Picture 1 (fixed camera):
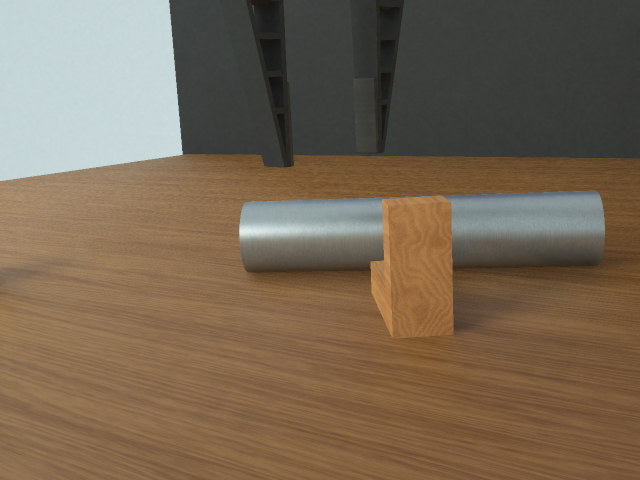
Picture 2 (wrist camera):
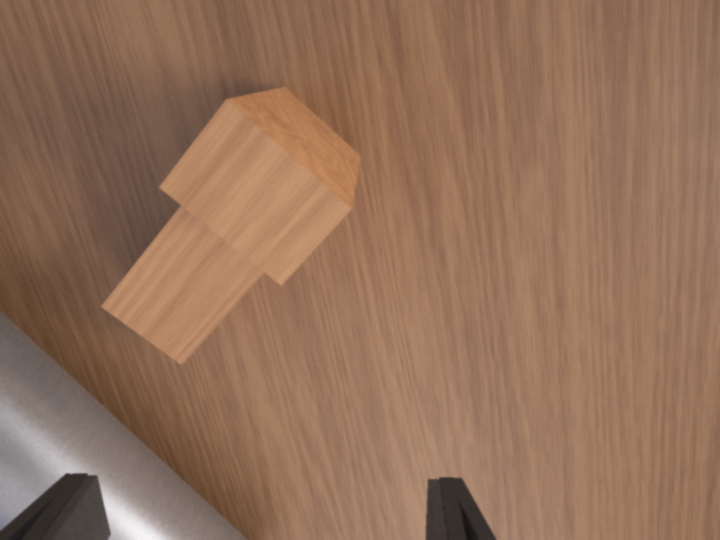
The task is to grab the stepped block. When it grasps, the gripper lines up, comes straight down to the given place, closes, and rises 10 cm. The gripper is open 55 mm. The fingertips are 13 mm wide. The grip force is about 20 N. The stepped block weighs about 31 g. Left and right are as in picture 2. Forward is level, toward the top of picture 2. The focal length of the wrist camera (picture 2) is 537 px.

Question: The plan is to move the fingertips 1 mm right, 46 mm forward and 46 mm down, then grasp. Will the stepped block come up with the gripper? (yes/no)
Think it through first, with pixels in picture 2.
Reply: Open fingertips: (171, 182) and (419, 181)
Their height above the table: 27 mm
Way in: clear.
The fingers overlap it by 30 mm from their tips.
Width at the pads: 31 mm
Once gripped, the pads press on it head-on.
Weight: about 31 g
Center of mass: (245, 213), 16 mm horizontally from the middle of where it's gripped
The pads can hold that.
Answer: yes
